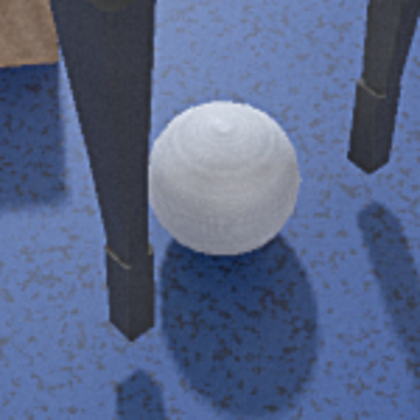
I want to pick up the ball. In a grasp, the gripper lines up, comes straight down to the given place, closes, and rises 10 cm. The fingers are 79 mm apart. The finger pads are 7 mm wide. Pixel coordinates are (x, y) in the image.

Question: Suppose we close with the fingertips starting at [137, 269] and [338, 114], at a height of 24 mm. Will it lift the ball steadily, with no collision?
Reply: Yes
